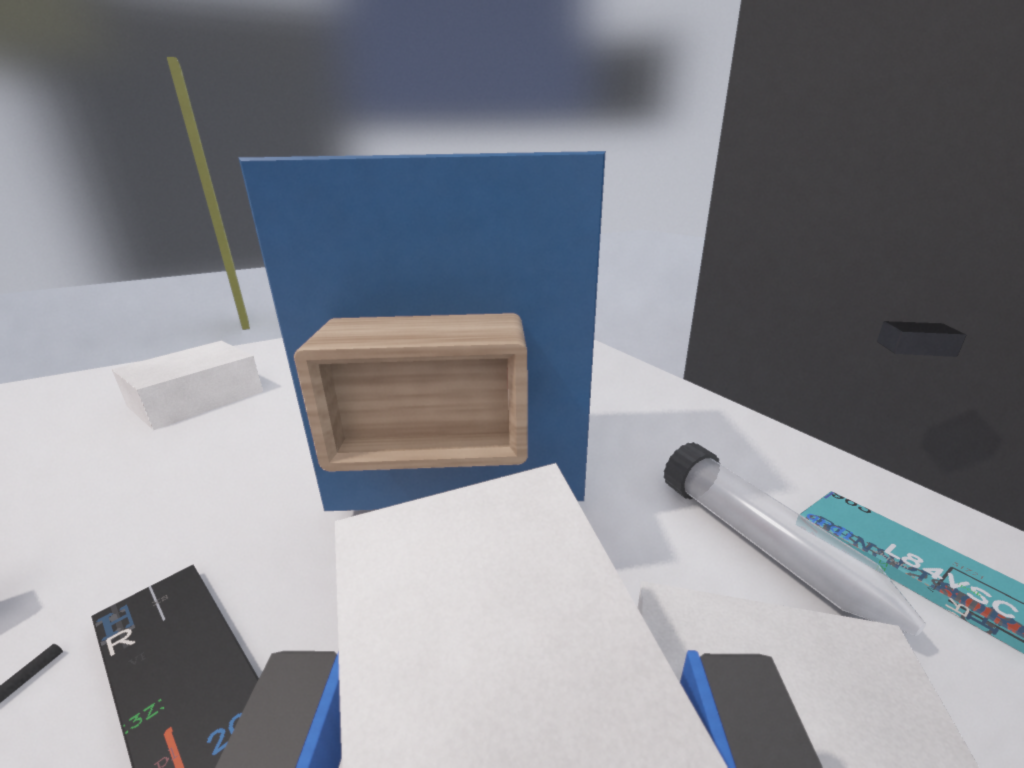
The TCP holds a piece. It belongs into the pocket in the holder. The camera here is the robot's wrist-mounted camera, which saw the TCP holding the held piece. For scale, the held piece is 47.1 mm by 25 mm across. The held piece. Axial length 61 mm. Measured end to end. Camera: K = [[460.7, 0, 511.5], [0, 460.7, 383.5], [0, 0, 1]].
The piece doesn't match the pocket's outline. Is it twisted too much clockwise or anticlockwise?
anticlockwise
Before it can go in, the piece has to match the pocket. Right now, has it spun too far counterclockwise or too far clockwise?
counterclockwise
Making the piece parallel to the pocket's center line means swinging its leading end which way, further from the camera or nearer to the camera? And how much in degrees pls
7° further
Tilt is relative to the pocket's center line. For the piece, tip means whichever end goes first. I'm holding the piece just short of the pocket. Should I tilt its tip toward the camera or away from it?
Away from the camera.
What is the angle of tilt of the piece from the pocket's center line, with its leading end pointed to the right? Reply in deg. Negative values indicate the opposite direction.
-19
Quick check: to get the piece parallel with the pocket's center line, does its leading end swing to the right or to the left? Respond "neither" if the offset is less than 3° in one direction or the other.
Right
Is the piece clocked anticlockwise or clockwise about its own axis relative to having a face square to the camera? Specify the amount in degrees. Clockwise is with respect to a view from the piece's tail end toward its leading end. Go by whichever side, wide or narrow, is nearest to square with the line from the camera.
5° clockwise
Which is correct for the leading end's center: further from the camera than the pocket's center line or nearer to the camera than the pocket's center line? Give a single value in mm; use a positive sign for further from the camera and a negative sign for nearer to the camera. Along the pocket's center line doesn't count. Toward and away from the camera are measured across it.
+10.0
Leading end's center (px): (456, 526)
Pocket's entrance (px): (417, 411)
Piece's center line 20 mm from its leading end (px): (480, 609)
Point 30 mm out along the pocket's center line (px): (397, 477)
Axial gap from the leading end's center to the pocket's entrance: 31.1 mm
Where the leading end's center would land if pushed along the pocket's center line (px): (464, 450)
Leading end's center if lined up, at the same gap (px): (396, 480)
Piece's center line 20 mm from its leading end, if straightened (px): (449, 601)
